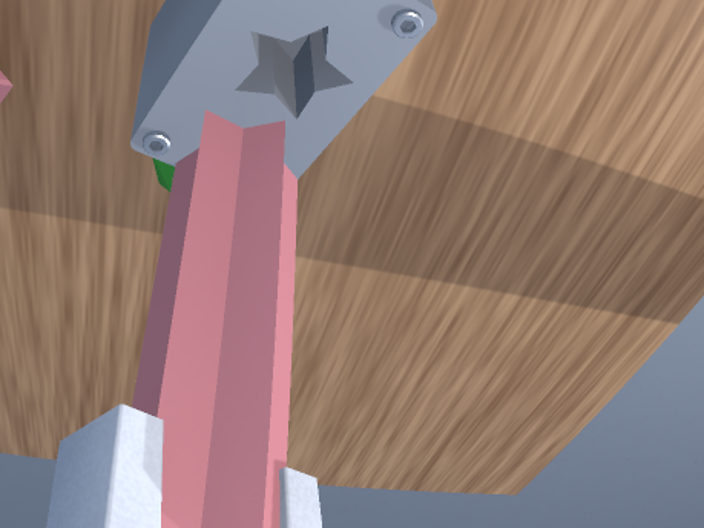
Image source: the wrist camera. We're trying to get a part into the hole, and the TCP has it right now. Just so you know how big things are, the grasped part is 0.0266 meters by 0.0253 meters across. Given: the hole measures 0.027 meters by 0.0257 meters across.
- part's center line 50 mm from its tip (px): (219, 343)
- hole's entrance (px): (292, 70)
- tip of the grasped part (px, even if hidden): (239, 152)
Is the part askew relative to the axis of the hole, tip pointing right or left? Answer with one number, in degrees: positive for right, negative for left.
3
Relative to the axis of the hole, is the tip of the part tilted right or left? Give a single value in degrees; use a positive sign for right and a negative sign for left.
3
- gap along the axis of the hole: 17.6 mm
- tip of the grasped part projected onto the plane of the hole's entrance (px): (240, 101)
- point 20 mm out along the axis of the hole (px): (296, 128)
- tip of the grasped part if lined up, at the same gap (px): (295, 121)
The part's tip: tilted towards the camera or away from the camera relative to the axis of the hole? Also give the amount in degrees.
away, 2°
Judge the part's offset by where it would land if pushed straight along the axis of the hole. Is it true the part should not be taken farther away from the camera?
Yes
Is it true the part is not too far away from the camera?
No
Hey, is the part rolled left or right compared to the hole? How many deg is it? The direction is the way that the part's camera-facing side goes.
right, 13°
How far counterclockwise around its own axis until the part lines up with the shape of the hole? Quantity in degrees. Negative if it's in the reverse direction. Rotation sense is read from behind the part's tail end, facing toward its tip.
13
